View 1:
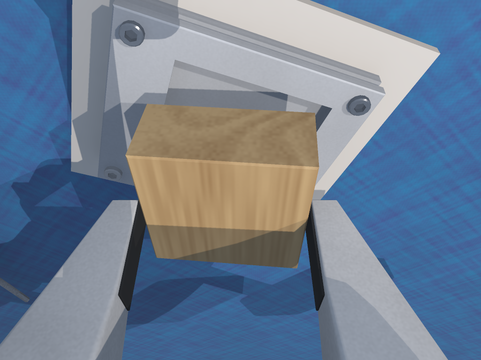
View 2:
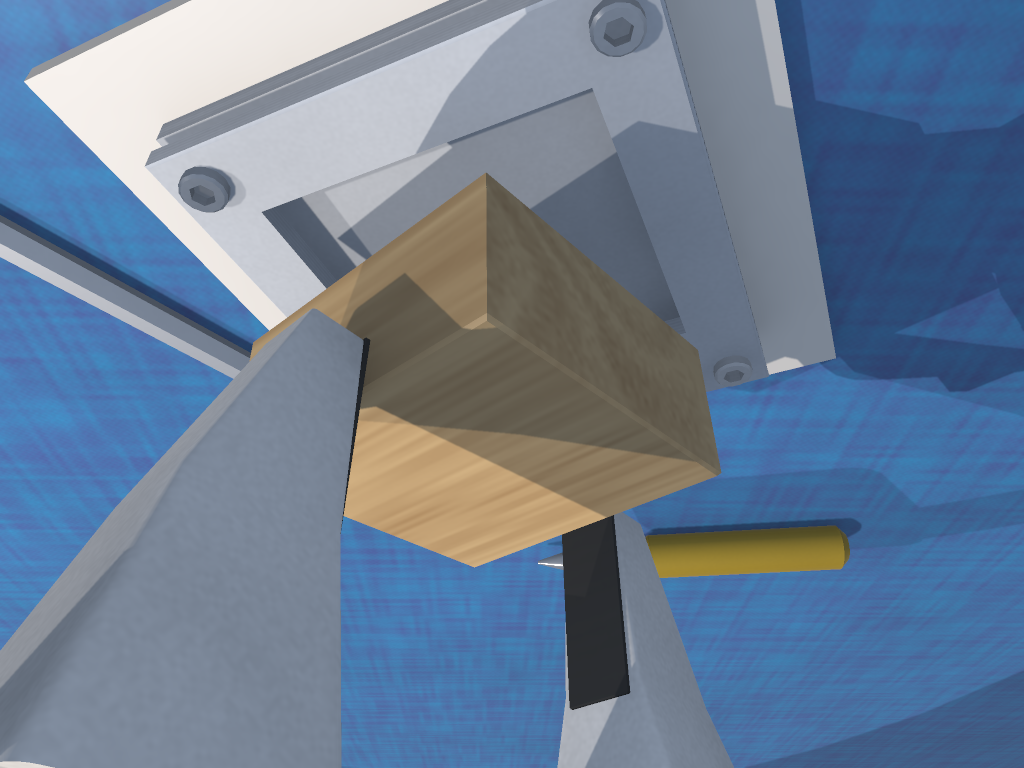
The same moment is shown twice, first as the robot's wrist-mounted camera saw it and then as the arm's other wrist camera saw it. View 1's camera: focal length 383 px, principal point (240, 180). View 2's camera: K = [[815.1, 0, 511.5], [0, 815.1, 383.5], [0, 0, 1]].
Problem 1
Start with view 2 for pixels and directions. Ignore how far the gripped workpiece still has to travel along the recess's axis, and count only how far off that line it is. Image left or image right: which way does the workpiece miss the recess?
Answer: Image left
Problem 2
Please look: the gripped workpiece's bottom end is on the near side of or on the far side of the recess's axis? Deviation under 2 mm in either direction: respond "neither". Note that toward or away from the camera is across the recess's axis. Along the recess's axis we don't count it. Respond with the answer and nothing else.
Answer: neither
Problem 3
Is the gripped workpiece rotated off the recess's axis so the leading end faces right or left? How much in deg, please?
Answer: left, 0.9°
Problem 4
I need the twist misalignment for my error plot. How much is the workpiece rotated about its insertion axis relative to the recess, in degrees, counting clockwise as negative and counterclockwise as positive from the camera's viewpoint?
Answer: 18.8°
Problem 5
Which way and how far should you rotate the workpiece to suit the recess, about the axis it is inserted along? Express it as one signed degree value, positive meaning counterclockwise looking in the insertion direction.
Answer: -18.8°
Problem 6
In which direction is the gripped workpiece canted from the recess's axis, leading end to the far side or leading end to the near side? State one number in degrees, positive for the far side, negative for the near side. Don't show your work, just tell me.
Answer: -3.4
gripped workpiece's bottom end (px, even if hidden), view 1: (231, 166)
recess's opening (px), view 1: (231, 142)
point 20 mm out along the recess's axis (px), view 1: (228, 189)
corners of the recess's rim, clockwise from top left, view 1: (174, 59), (332, 108), (271, 200), (148, 170)
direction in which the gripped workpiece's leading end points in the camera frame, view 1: [0.09, -0.73, 0.68]
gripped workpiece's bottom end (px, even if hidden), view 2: (479, 343)
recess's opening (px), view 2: (491, 277)
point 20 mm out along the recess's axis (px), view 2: (490, 382)
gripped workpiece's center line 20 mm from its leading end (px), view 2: (479, 468)
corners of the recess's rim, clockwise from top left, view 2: (261, 211), (592, 87), (686, 332), (424, 403)
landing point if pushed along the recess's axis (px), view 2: (480, 281)
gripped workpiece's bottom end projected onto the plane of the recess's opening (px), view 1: (233, 138)
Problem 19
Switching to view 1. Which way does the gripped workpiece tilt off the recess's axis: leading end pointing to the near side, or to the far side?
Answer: far side
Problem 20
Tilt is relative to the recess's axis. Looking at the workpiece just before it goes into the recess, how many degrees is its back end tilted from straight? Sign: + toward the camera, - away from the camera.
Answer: +1.5°
